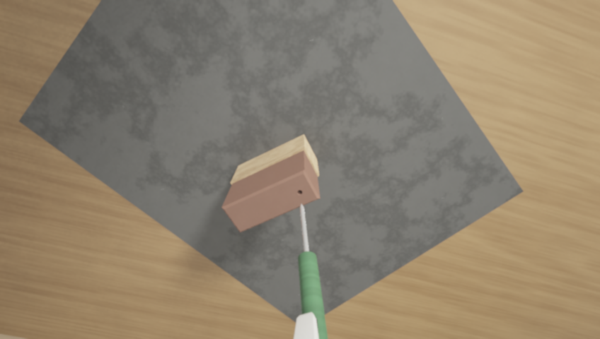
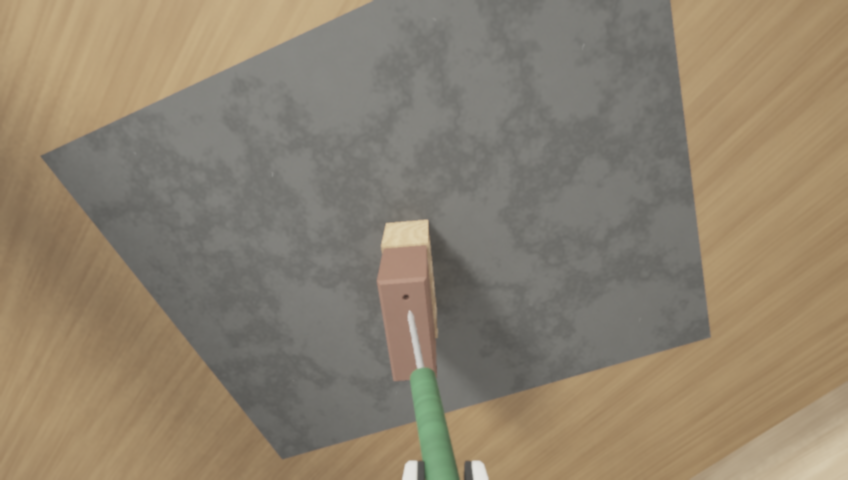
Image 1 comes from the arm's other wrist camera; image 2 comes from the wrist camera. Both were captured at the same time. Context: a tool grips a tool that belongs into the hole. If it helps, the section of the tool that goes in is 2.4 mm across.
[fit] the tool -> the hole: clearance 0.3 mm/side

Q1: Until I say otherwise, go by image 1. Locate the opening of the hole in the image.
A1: (299, 192)

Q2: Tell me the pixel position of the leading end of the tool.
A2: (301, 204)

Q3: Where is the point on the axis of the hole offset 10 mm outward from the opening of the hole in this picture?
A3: (299, 201)

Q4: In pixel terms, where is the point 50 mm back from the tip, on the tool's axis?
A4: (309, 278)

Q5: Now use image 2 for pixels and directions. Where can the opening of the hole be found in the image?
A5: (406, 297)

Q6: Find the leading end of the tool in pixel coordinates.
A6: (409, 310)

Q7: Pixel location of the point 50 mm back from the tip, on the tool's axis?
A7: (427, 403)

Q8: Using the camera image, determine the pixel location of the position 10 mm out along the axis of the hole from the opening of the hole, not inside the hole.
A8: (405, 310)

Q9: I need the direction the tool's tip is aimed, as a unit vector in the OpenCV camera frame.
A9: [-0.14, -0.41, 0.90]

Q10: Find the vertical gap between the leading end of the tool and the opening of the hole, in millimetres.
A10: 10.2 mm

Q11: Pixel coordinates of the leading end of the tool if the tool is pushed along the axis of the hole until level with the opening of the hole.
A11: (410, 297)

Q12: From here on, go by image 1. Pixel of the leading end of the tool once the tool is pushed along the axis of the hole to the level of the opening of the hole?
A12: (301, 195)

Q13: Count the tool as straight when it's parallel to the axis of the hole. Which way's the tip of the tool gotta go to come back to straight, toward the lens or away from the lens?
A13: Away

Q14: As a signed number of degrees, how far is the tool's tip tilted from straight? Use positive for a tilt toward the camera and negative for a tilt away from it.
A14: +7°

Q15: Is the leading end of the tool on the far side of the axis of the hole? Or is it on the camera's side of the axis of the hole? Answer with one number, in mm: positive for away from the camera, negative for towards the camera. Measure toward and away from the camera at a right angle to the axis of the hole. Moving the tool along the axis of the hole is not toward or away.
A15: 1.8

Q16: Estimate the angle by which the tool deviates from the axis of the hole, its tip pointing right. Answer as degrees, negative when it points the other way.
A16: -3

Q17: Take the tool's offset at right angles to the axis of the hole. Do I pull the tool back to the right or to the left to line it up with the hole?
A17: left

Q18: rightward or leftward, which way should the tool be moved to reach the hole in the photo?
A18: leftward
